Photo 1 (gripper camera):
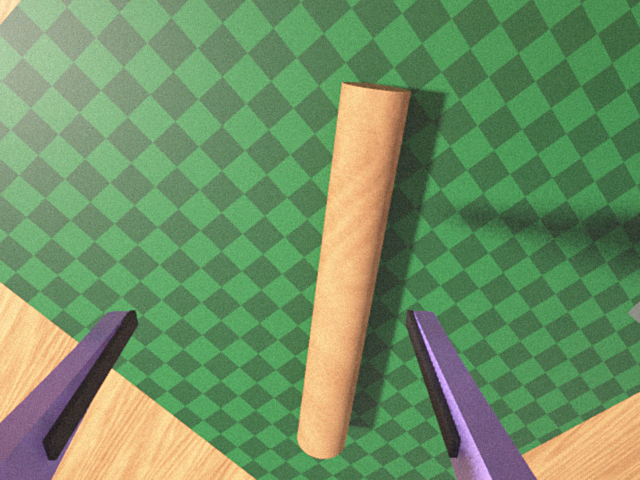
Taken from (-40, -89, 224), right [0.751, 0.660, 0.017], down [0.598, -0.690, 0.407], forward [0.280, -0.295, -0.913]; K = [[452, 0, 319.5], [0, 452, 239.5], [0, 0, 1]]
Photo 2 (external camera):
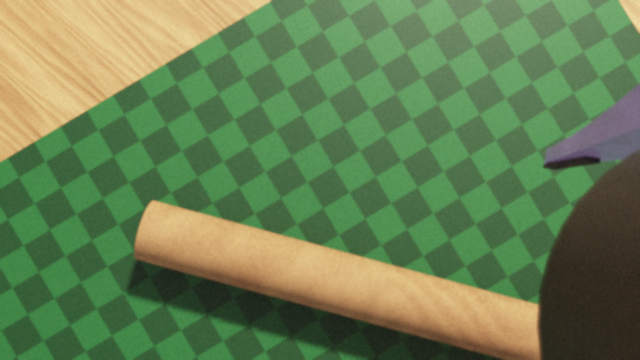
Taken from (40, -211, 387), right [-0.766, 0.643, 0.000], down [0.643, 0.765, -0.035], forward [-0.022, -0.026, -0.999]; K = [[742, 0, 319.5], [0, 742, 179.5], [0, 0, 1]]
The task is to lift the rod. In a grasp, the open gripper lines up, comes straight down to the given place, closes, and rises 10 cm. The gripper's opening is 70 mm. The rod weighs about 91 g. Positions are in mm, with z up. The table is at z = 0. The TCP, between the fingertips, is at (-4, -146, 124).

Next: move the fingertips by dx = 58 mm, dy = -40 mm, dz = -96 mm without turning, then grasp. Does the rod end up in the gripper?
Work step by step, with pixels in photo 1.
Open fingertips: (257, 323) and (392, 323)
Their height above the table: 28 mm
Way in: clear.
The fingers overlap it by 3 mm from their tips.
They meet a corner or a slope.
That's too steep for friction to hold.
Answer: No.

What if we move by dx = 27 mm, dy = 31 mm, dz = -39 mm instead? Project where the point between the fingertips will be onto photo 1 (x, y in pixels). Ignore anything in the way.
(402, 237)

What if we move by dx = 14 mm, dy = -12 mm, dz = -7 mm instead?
(285, 355)

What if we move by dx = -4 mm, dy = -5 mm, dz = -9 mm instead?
(253, 302)

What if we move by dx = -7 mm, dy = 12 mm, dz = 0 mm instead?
(282, 271)
